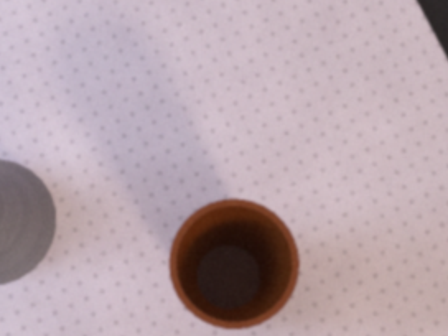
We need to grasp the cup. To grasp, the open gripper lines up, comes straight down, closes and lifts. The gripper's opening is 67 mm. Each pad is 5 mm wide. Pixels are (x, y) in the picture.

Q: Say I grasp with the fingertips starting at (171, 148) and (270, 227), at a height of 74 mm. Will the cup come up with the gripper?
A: No
